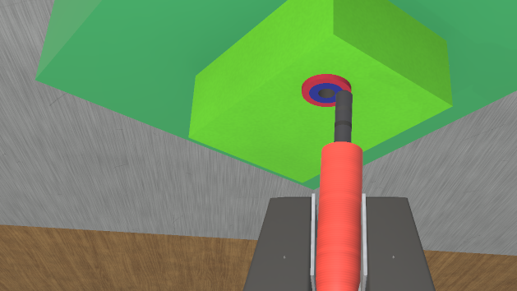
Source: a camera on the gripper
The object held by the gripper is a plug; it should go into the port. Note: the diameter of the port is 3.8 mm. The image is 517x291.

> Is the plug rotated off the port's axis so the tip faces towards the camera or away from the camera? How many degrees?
0 degrees

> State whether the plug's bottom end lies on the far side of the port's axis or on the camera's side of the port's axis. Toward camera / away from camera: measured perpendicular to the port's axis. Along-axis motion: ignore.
Camera's side

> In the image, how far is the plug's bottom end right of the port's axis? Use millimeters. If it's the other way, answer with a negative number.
4

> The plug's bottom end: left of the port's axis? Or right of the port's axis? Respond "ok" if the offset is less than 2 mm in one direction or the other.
Right

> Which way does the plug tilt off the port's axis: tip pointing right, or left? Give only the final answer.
Right
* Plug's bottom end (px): [344, 93]
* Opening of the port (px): [326, 93]
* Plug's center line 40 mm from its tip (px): [337, 276]
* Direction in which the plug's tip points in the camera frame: [0.04, -0.90, 0.43]
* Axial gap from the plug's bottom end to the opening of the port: 7 mm
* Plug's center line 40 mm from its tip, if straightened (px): [345, 276]
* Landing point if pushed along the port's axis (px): [344, 67]
